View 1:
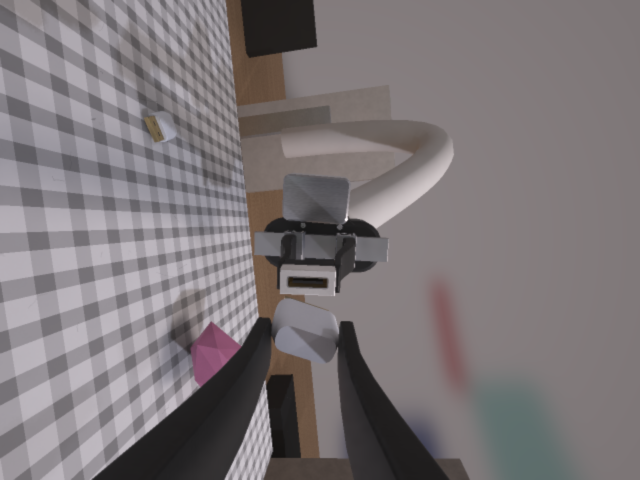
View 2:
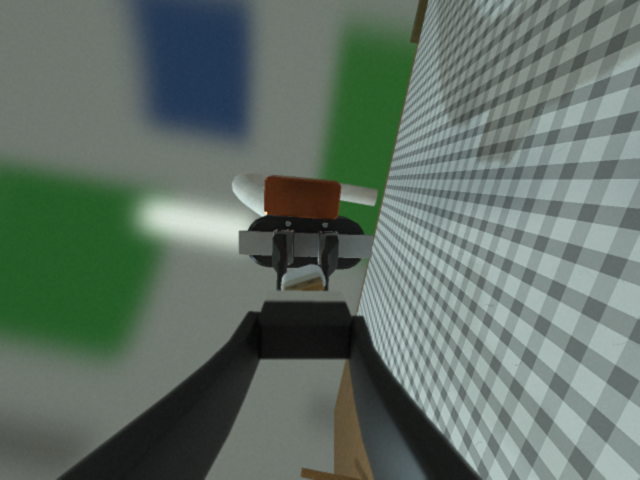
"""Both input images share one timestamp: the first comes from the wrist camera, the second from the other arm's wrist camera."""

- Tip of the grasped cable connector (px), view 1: [305, 307]
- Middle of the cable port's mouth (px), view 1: [307, 282]
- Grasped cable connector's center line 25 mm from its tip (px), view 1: [305, 340]
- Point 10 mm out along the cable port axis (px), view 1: [306, 289]
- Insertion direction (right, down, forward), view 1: [-0.01, -0.14, 0.99]
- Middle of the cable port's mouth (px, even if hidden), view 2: [304, 306]
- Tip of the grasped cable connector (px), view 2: [304, 291]
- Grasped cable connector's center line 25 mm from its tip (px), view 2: [302, 275]
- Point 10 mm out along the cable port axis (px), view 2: [304, 296]
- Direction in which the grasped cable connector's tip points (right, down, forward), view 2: [0.10, 0.16, -0.98]
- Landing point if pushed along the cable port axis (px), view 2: [304, 313]
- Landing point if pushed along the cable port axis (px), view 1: [307, 288]
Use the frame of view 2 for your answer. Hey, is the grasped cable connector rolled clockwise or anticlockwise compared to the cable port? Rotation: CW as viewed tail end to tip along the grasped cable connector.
Clockwise
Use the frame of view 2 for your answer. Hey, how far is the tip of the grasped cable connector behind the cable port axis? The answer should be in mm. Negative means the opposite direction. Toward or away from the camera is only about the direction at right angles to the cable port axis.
+2.8
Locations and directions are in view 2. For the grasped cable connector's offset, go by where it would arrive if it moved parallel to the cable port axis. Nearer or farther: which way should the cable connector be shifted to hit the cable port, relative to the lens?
Nearer
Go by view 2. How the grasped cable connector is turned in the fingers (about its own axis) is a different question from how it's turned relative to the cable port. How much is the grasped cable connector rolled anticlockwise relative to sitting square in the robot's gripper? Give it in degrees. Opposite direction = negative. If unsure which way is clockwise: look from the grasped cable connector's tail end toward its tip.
-18
